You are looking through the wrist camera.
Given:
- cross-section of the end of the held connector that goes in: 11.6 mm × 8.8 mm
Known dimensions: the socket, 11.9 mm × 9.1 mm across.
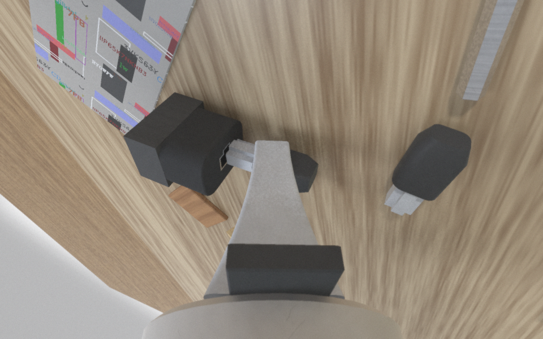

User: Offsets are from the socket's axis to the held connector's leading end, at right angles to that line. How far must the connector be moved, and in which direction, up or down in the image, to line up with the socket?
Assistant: 2.8 mm down

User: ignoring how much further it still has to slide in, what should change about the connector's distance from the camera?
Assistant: make it closer

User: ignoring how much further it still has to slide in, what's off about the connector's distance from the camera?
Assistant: it's too far
